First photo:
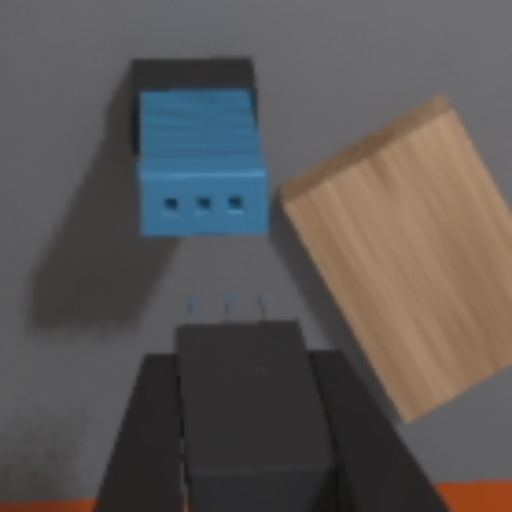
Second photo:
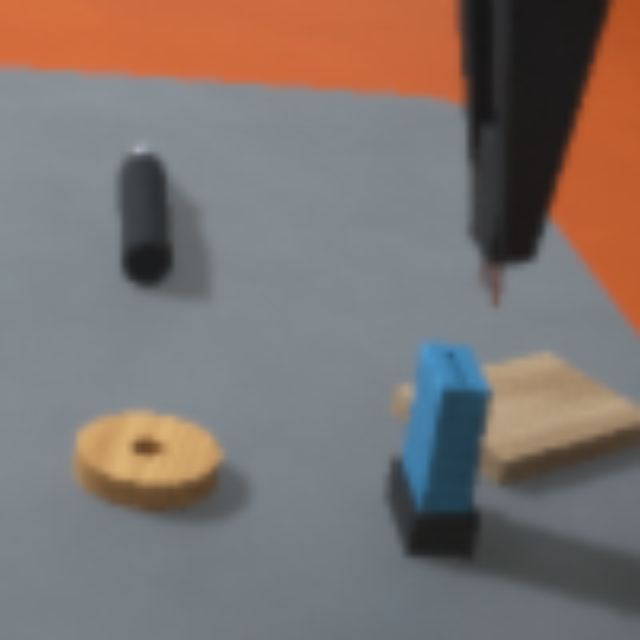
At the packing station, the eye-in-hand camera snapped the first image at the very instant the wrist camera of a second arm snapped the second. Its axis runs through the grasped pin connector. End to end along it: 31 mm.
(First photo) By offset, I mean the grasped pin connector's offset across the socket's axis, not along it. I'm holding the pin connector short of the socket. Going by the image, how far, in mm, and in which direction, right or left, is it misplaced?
2.4 mm, right
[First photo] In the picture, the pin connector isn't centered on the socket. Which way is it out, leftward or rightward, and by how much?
Rightward, 2.4 mm
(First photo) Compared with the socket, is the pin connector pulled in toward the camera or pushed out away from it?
Pushed out
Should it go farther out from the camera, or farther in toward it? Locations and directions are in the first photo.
Farther in toward the camera, 4.8 mm.
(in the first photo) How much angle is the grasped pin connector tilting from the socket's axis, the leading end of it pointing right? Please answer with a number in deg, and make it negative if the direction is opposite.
-2.0
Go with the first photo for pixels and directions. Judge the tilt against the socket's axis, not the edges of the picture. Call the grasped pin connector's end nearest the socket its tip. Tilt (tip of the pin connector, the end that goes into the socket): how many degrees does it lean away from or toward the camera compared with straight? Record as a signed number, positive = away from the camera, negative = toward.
1.8°
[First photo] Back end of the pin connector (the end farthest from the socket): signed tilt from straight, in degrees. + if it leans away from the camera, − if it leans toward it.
-1.8°
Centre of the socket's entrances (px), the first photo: x=202, y=205
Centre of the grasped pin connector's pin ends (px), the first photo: x=229, y=298
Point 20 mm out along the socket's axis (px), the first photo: x=211, y=299
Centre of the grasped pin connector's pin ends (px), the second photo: x=487, y=294
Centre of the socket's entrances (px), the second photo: x=456, y=365
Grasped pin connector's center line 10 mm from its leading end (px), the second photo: x=494, y=244
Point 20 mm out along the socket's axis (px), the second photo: x=473, y=267
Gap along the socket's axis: 13.7 mm
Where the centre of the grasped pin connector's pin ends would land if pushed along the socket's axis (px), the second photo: x=476, y=360
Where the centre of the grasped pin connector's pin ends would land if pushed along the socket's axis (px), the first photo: x=221, y=234
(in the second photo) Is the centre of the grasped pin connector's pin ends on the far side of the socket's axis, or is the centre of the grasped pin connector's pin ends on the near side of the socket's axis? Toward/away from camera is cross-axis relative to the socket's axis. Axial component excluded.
Far side
